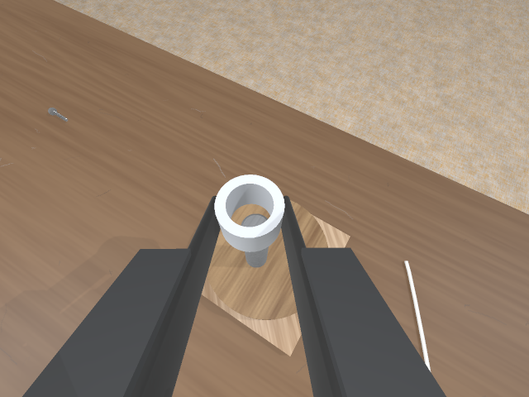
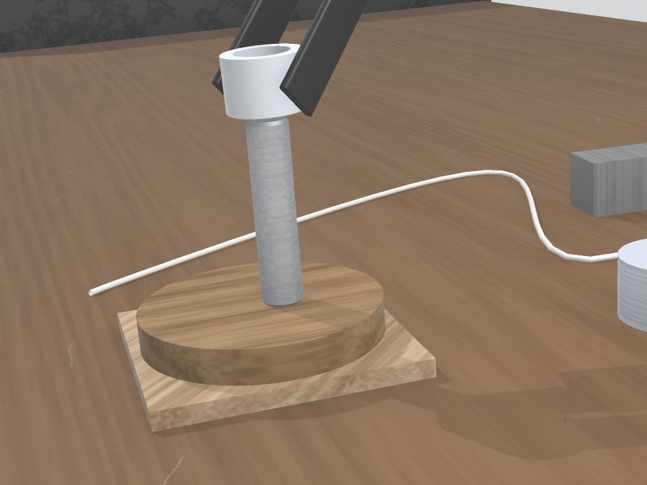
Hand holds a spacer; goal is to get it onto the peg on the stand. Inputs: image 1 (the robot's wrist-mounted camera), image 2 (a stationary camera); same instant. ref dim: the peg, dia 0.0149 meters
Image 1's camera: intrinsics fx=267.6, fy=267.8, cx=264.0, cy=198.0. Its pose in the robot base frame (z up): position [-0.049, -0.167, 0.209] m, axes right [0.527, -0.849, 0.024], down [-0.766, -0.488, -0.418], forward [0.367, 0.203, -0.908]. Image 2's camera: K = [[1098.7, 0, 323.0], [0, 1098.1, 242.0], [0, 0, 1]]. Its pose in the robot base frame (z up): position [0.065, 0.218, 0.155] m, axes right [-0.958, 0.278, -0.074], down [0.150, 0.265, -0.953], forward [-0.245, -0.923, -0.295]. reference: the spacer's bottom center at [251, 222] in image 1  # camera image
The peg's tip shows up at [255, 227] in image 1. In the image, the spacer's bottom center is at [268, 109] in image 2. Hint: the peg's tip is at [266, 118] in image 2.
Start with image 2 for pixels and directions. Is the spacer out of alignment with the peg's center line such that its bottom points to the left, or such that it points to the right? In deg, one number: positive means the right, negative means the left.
1
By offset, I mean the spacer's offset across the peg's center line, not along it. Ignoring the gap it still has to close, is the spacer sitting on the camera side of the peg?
Yes
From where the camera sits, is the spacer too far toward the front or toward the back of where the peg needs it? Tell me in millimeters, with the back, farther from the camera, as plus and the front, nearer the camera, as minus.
-2 mm
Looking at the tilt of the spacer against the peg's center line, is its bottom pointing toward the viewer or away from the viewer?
Away
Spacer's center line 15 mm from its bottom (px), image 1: [250, 209]
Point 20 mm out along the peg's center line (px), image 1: [255, 211]
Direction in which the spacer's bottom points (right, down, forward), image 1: [-0.02, 0.45, 0.89]
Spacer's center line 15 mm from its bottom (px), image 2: [263, 65]
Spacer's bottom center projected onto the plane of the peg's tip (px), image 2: [269, 119]
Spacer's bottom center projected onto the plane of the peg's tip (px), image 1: [251, 225]
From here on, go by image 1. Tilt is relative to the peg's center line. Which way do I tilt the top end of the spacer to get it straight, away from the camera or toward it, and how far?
Toward the camera, 2 degrees
